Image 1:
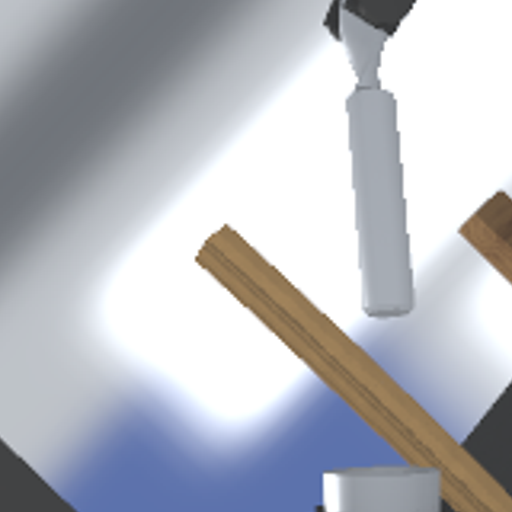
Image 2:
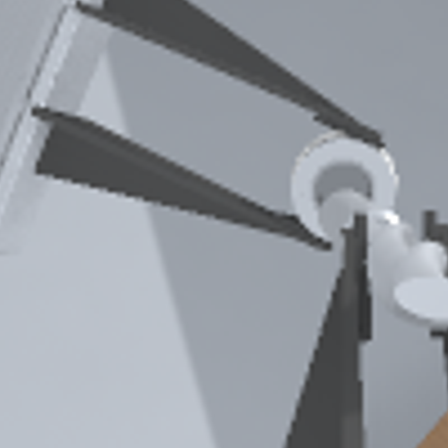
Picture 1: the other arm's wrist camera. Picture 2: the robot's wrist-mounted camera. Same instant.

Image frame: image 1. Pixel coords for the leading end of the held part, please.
[389, 313]

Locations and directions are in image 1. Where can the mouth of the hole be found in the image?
[381, 470]

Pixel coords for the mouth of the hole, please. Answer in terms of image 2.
[343, 191]

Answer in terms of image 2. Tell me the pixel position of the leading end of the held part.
[344, 216]

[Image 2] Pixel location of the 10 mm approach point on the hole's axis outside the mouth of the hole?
[343, 194]

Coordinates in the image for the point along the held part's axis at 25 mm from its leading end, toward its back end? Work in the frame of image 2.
[356, 227]

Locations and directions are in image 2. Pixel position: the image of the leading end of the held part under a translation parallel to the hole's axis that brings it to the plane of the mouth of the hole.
[344, 203]

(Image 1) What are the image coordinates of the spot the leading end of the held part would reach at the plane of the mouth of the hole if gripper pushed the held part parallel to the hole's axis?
[393, 469]

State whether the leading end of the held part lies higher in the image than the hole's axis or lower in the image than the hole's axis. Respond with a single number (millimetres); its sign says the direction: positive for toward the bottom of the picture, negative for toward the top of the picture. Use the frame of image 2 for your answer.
3.0

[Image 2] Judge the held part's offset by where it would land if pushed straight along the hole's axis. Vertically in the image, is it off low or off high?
Low

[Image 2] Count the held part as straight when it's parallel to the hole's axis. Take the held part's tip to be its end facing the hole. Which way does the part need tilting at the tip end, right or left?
Right

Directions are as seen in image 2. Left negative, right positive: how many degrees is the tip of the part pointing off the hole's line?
-6°

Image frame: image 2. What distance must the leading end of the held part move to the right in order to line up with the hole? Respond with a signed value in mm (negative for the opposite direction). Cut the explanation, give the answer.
-0.2

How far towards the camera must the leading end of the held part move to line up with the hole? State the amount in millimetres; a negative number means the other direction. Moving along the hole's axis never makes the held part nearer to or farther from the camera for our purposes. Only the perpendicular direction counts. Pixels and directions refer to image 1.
1.5
